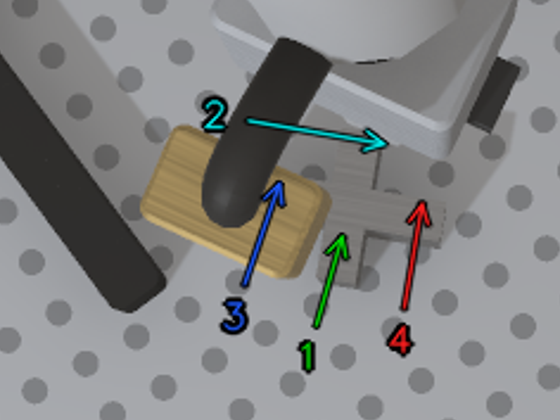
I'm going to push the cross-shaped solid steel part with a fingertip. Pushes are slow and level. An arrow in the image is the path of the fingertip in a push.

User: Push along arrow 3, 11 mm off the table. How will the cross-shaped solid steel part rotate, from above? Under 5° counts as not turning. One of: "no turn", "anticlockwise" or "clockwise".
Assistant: clockwise
